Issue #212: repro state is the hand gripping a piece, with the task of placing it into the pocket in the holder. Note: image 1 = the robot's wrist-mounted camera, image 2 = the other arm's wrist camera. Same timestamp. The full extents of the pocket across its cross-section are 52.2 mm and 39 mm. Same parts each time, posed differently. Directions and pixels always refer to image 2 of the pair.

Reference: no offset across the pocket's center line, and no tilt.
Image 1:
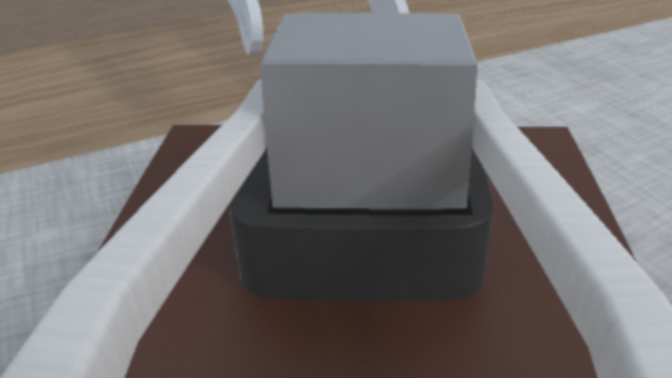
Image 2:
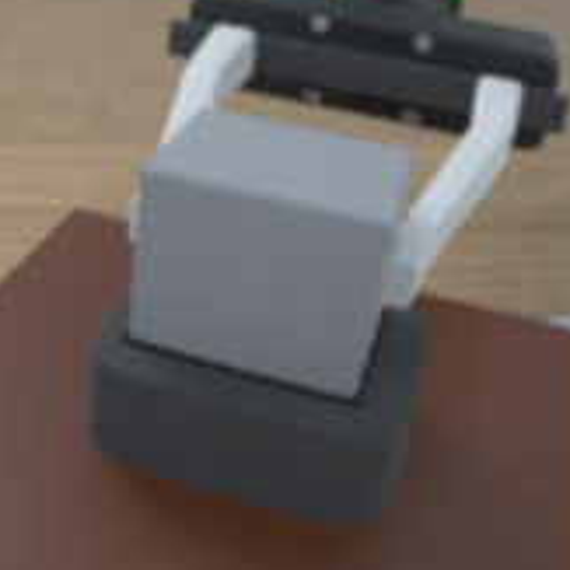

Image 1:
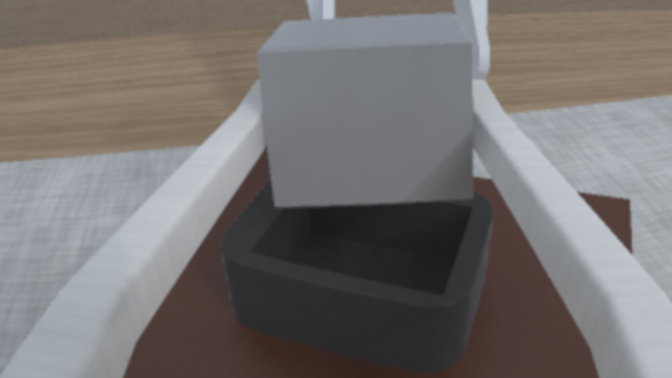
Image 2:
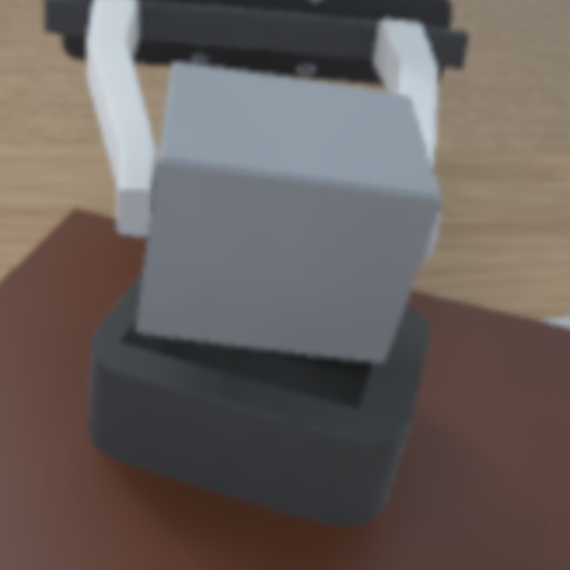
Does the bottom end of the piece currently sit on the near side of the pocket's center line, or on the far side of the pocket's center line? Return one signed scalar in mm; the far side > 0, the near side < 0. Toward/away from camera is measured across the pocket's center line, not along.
-7

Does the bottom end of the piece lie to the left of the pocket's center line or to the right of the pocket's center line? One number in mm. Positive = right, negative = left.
-1

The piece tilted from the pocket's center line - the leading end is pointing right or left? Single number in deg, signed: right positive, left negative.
-4

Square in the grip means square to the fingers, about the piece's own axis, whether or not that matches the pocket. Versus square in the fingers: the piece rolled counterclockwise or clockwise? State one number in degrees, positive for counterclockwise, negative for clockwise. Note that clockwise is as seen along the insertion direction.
0

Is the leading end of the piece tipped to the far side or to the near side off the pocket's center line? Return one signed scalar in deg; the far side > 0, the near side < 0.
8
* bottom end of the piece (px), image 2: [260, 290]

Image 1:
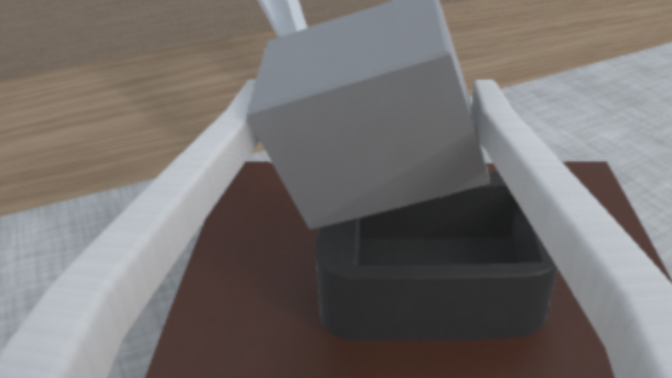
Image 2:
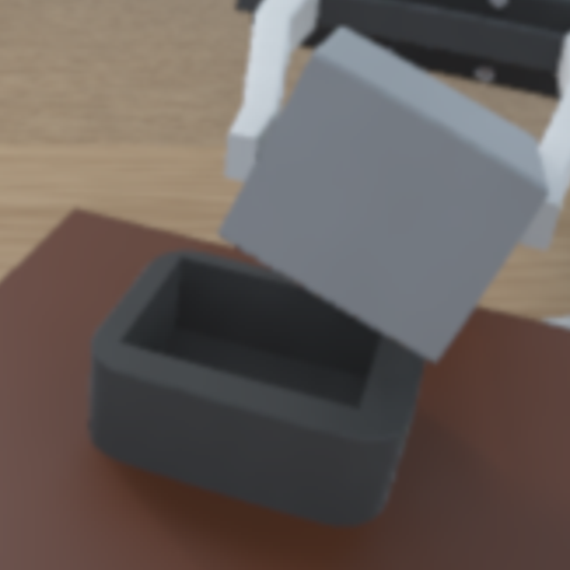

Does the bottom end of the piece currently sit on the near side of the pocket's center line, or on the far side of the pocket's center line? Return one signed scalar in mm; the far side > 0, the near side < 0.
-2

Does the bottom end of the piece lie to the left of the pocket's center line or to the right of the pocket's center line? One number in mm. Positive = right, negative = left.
14

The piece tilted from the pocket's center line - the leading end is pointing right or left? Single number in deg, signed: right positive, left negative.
-20

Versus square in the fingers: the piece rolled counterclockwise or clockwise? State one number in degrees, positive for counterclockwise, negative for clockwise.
1
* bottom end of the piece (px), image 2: [339, 266]
